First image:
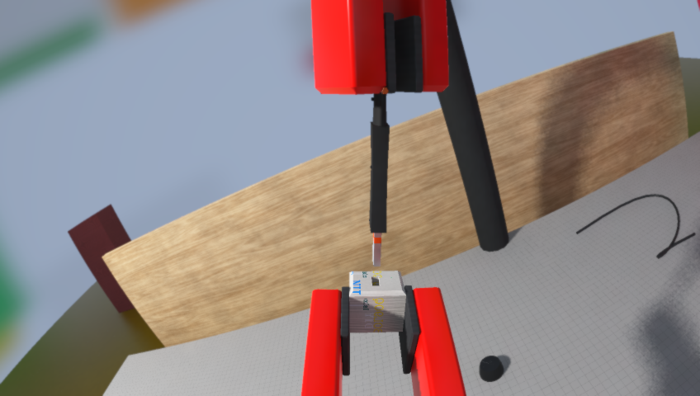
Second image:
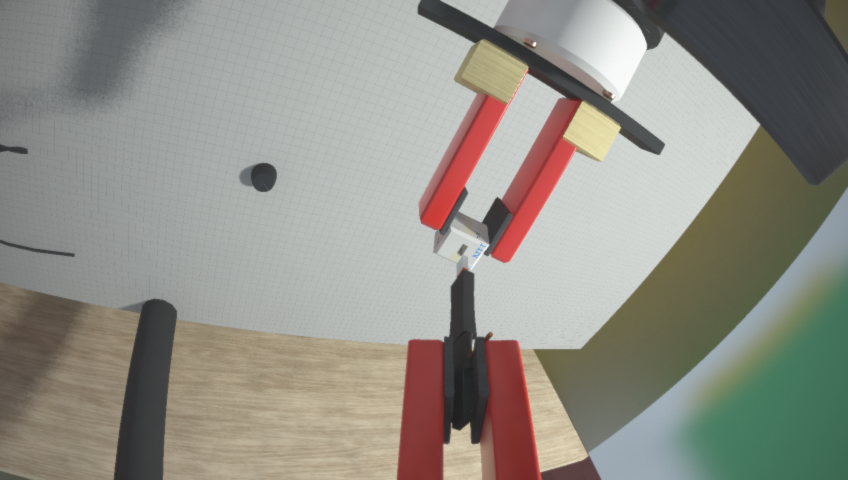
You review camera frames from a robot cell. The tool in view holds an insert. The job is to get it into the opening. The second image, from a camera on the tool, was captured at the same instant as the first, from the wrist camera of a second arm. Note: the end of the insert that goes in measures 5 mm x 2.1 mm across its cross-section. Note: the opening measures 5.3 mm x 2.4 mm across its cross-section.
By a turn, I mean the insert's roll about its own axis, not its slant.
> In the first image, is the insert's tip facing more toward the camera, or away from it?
Away
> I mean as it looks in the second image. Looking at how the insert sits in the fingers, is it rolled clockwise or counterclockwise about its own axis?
Clockwise
